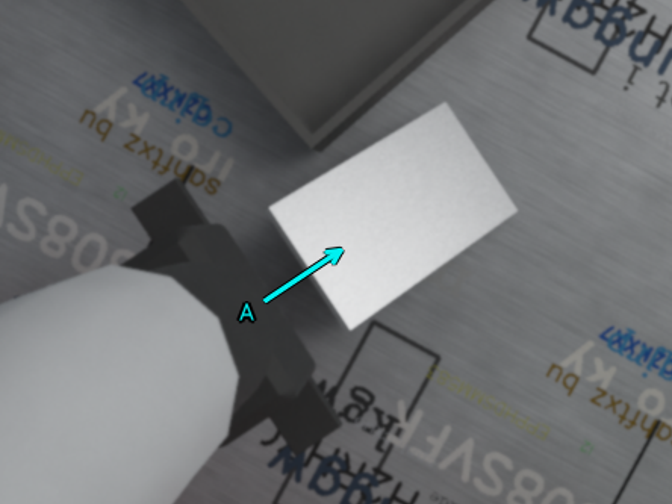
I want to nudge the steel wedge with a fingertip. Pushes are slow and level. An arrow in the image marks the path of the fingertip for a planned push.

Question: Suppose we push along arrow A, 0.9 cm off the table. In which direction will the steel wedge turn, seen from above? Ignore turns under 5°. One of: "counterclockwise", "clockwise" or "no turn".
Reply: no turn
